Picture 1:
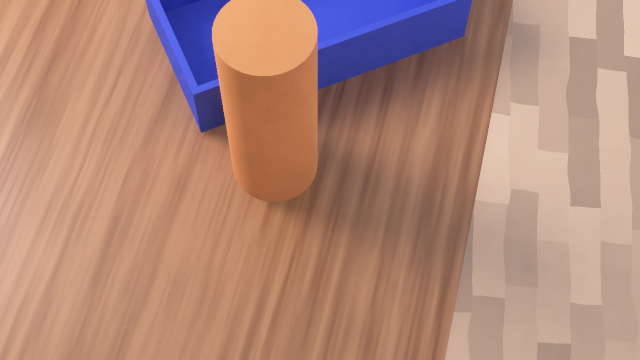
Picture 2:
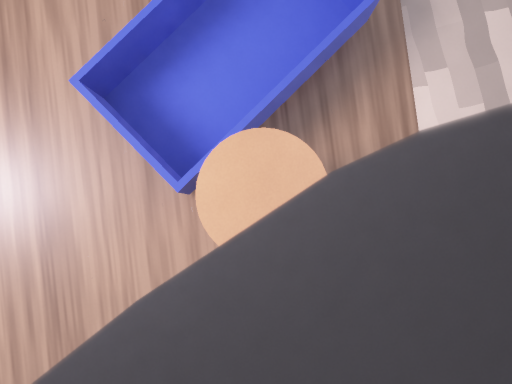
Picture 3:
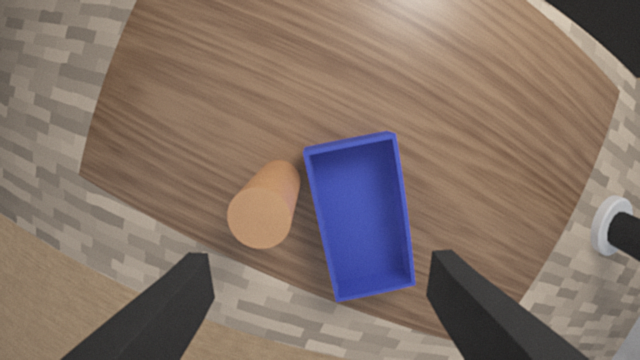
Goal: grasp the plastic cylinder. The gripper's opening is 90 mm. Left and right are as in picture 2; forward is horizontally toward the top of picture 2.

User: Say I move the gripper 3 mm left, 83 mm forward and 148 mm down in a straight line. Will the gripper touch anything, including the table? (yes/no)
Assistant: no
